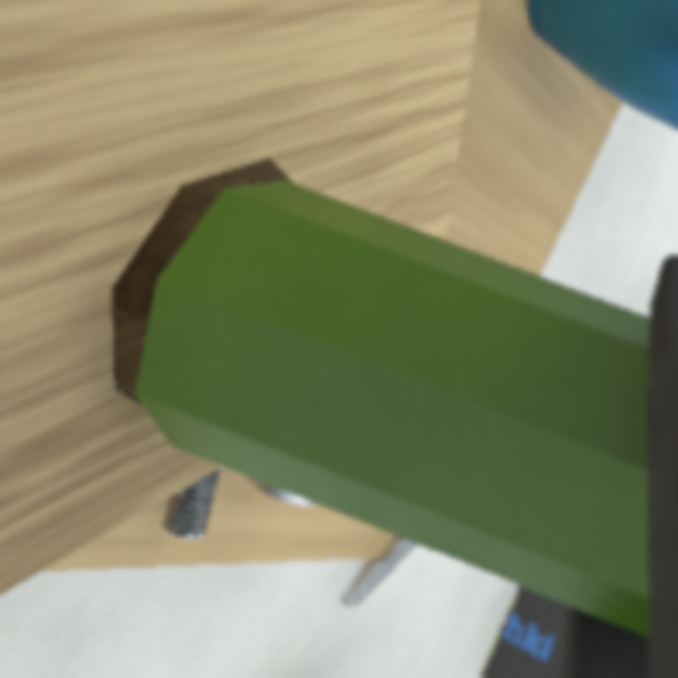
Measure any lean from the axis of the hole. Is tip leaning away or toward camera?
toward
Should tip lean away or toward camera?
away
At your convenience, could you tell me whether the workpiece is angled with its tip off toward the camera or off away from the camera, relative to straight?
Toward
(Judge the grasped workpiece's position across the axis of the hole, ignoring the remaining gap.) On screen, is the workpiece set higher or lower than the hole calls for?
lower
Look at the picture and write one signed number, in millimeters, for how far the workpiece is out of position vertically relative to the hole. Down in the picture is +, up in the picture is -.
+1 mm
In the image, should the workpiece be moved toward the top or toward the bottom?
Top
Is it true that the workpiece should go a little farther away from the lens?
Yes
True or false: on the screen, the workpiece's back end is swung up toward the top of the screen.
True
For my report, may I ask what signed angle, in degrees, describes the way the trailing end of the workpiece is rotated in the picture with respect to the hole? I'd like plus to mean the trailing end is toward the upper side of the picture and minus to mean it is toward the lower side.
+6°
